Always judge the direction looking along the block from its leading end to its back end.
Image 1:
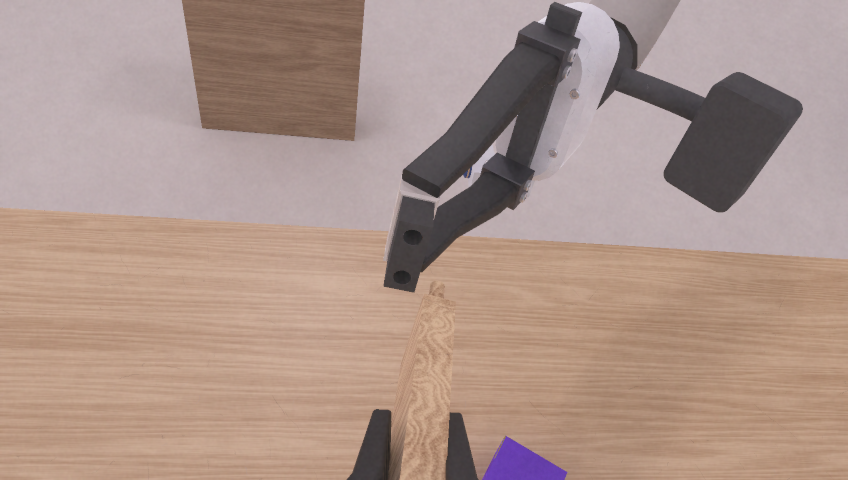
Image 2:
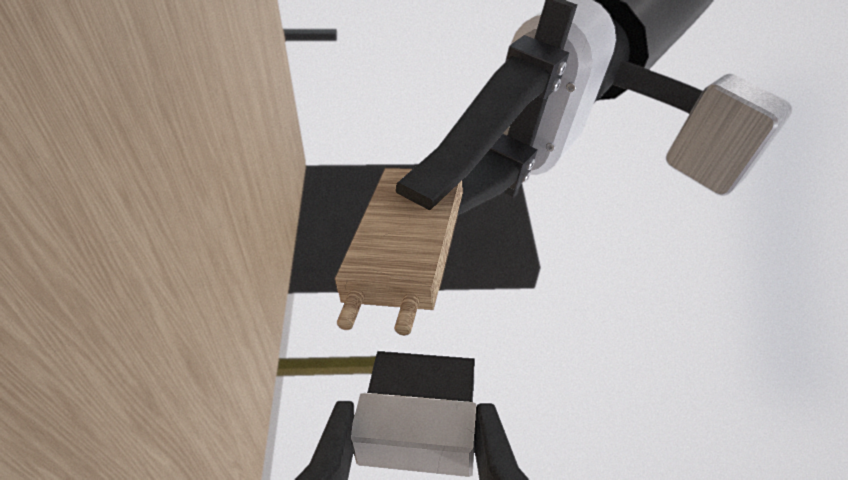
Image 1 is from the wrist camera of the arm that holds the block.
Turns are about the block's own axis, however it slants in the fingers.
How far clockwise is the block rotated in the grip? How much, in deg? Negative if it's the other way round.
-13
